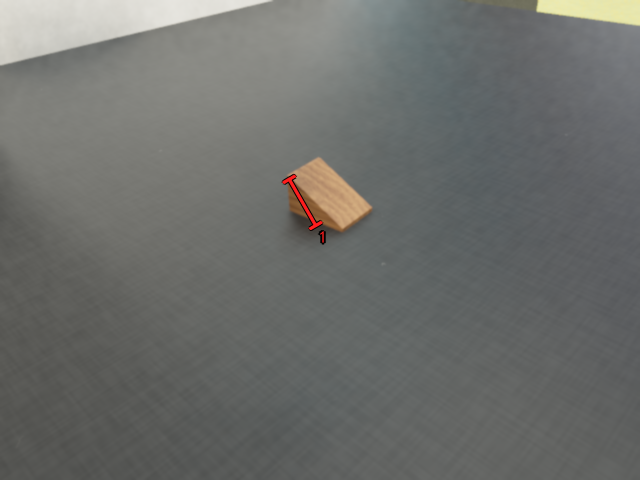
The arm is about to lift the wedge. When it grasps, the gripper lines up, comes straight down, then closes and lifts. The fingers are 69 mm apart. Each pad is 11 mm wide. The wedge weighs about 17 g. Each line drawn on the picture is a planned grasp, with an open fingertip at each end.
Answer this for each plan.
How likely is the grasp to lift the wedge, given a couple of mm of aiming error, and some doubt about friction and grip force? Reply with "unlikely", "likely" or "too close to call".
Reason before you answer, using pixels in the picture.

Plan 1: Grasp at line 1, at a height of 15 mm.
Open fingertips: (289, 179) and (315, 225)
Way in: clear.
The fingers overlap it by 14 mm from their tips.
They meet a corner or a slope.
That's too steep for friction to hold.
Answer: unlikely
